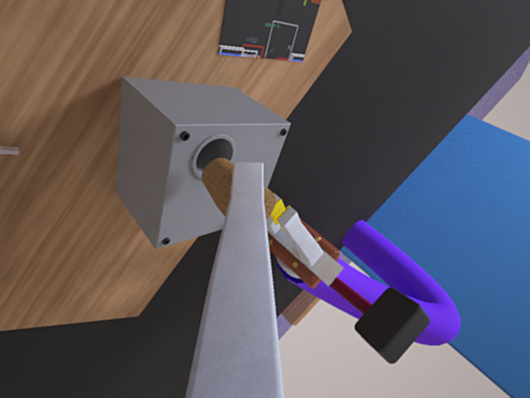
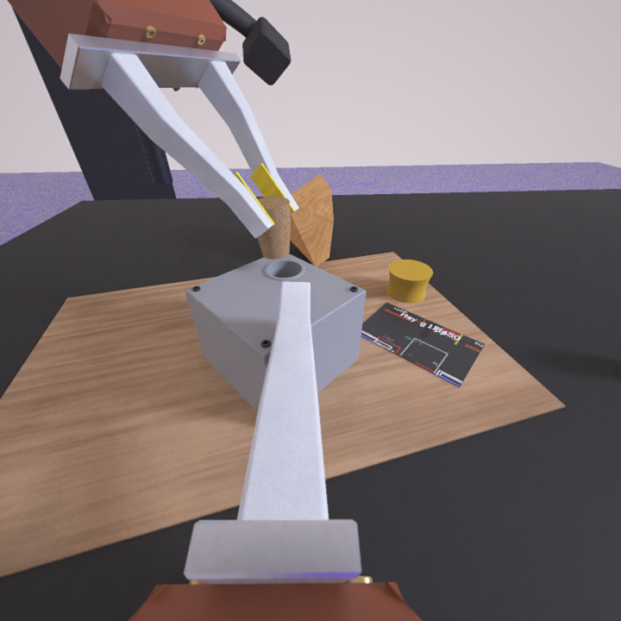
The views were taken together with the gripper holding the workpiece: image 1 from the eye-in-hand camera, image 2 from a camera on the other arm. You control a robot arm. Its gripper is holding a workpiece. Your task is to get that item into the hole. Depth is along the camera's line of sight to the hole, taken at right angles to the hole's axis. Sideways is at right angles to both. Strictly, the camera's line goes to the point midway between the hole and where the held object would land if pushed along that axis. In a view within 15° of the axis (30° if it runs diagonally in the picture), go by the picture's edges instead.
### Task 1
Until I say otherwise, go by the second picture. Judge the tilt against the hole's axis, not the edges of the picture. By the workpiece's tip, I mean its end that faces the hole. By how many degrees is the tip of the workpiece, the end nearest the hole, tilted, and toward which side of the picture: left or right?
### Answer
2° to the right
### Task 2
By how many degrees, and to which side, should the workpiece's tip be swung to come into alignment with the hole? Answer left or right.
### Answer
2 degrees, left
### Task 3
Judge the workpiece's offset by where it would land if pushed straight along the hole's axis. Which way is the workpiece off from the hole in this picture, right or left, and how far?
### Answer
Left, 5 mm
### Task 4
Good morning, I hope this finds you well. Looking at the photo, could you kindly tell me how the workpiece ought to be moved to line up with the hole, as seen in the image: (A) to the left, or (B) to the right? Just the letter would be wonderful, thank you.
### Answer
B
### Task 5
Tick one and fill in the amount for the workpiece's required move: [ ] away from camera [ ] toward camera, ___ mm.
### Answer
Toward camera, 3 mm
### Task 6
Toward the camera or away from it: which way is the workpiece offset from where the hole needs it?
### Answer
Away
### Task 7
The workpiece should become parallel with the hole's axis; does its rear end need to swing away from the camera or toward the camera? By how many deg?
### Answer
Toward, 1°
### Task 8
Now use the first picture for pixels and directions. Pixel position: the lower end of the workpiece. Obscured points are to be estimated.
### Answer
(216, 172)
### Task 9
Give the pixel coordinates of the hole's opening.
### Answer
(215, 158)
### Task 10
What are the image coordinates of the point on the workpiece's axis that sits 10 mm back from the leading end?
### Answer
(227, 183)
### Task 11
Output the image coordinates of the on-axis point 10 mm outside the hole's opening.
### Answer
(225, 167)
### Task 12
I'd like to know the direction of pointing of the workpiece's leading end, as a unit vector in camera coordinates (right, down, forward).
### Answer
[-0.61, -0.59, 0.53]
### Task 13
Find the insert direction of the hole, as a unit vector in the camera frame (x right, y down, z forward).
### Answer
[-0.64, -0.57, 0.52]
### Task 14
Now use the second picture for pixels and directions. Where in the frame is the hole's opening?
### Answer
(284, 268)
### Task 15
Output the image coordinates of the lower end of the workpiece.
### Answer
(276, 253)
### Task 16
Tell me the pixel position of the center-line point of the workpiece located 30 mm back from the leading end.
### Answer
(270, 208)
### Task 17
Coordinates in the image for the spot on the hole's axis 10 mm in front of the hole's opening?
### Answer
(283, 255)
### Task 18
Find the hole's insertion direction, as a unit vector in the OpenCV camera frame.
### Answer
[0.01, 0.81, 0.59]
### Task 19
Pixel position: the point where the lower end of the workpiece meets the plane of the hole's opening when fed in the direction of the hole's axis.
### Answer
(277, 267)
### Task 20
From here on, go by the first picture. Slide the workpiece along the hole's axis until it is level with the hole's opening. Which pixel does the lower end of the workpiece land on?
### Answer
(205, 162)
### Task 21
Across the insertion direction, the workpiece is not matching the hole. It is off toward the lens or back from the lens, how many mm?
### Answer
Toward the lens, 3 mm.
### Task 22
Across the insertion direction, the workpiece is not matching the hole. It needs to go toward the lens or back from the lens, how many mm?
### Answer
Back from the lens, 3 mm.
